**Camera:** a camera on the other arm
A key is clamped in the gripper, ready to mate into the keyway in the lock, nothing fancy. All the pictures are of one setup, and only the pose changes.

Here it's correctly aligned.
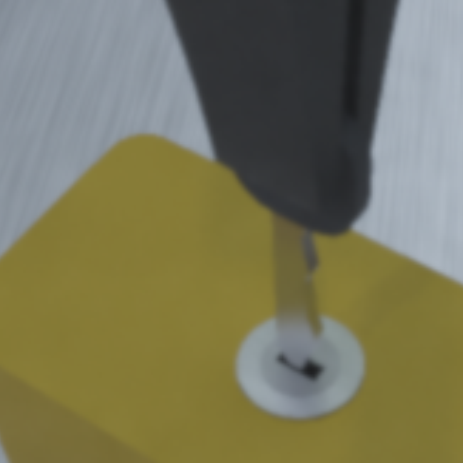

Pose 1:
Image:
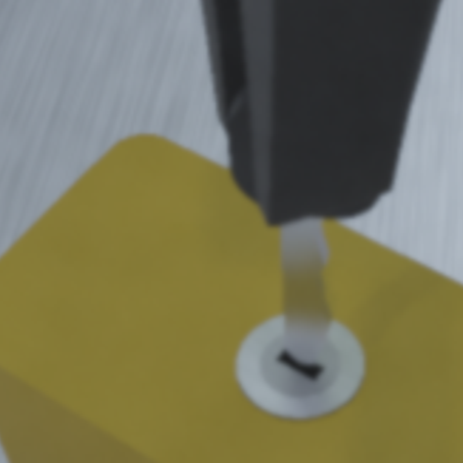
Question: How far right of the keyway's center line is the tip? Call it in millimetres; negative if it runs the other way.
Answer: 1.3

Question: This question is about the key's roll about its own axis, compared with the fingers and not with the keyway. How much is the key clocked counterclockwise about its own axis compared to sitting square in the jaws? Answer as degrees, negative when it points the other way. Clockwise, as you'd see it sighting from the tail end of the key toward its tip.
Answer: -32

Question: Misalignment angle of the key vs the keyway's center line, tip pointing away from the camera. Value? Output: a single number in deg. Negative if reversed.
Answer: 0

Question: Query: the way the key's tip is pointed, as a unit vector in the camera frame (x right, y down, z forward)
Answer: [0.07, 0.49, 0.87]

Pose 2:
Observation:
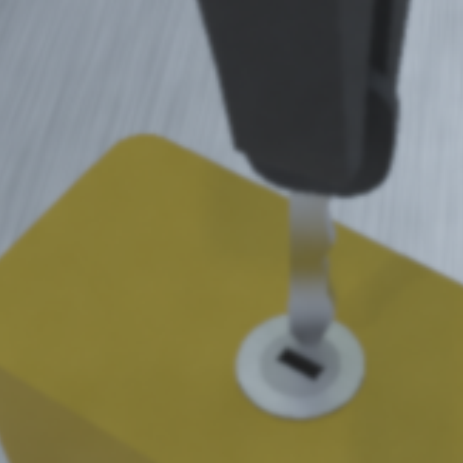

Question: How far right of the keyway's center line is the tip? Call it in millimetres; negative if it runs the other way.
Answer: 1.8

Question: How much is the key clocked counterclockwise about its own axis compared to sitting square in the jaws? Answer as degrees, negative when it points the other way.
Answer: 14

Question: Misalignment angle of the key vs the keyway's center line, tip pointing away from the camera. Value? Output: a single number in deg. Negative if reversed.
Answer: -2

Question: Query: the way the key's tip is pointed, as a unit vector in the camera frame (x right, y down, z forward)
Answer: [0.05, 0.53, 0.85]

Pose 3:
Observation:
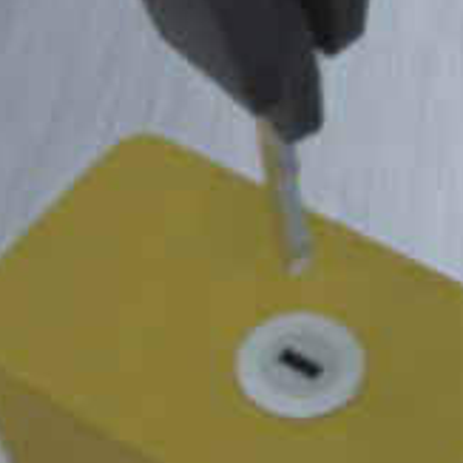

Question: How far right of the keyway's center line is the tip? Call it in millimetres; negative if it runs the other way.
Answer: -0.5

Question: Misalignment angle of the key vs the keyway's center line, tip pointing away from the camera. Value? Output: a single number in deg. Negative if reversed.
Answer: 7

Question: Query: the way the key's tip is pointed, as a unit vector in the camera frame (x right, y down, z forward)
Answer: [0.14, 0.39, 0.91]

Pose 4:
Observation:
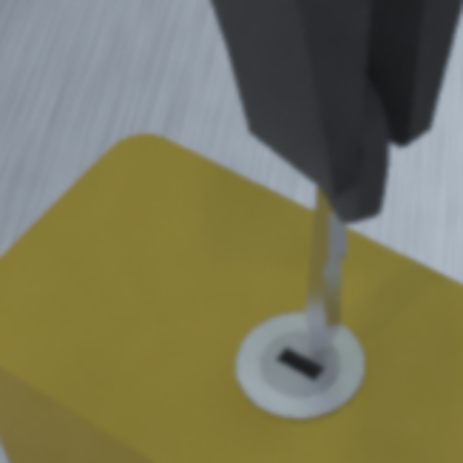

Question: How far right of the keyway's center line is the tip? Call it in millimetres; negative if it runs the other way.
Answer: 3.2

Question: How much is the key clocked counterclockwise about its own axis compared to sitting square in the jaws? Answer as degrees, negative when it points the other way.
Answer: -20

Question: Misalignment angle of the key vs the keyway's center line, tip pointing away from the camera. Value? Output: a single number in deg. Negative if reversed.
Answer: -1

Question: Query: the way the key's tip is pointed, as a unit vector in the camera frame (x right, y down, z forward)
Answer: [0.02, 0.50, 0.86]

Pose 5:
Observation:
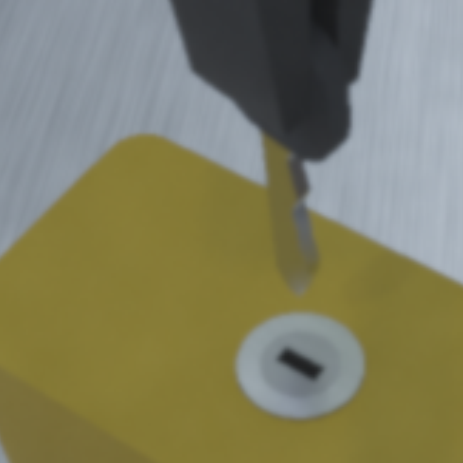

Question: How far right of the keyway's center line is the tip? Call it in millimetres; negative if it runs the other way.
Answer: 0.1

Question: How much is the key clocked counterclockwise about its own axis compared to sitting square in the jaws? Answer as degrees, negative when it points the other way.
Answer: 0

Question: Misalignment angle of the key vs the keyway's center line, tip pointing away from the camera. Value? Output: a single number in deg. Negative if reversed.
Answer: 4

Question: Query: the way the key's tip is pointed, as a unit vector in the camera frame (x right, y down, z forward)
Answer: [0.12, 0.43, 0.90]

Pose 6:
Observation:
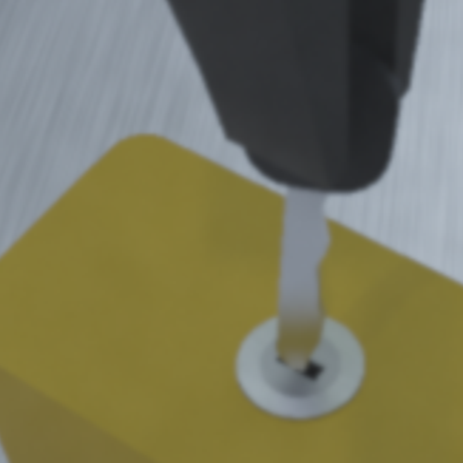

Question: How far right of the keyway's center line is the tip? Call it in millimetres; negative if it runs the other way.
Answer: -0.3

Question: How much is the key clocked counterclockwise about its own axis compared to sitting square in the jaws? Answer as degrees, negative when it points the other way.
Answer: 24

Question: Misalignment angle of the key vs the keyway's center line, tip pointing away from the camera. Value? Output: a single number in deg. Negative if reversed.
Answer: -10

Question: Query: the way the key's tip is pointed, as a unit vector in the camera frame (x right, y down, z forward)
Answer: [-0.01, 0.64, 0.77]

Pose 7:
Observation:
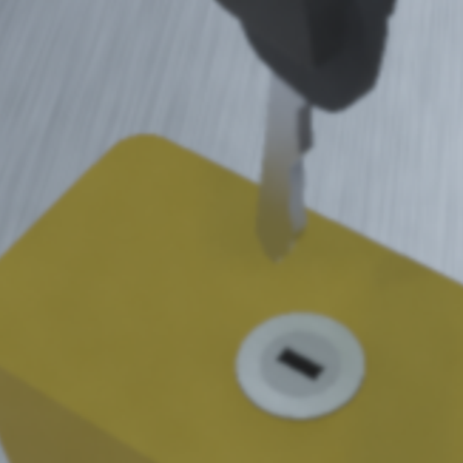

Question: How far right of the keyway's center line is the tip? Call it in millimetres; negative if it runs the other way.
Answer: -3.1

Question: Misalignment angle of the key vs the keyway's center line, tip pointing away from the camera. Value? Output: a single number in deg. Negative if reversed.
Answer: 4

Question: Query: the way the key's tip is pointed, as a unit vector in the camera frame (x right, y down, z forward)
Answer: [-0.03, 0.43, 0.90]
